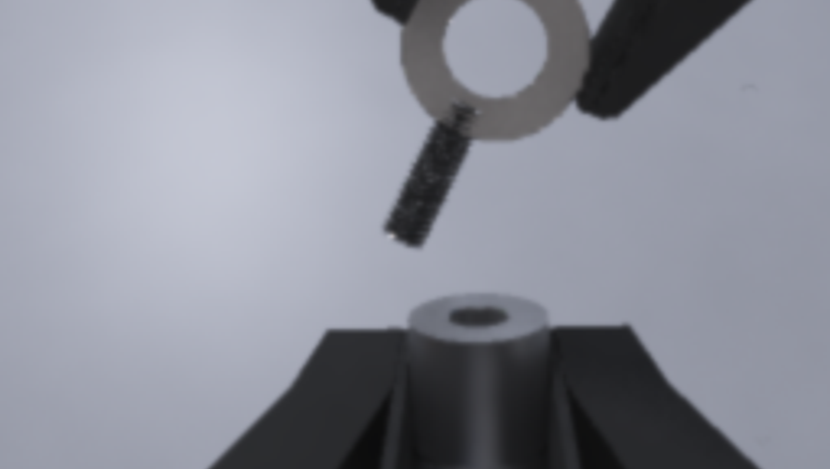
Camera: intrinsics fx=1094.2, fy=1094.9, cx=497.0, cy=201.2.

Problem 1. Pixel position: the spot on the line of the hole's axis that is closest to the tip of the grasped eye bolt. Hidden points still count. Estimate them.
(477, 283)
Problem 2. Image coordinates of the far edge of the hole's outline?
(477, 305)
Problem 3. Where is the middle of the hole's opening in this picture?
(478, 316)
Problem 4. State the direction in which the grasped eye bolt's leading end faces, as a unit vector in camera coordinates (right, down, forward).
[-0.44, 0.88, 0.18]
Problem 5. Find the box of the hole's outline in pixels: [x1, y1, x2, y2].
[448, 305, 508, 326]
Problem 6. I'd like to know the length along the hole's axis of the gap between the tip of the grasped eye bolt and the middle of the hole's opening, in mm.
3.7 mm
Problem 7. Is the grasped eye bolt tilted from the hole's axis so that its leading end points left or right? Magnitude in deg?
left, 27°
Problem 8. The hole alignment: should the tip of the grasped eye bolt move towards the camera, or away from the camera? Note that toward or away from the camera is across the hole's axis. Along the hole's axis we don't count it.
towards
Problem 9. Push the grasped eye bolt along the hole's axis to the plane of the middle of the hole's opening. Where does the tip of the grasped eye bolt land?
(402, 267)
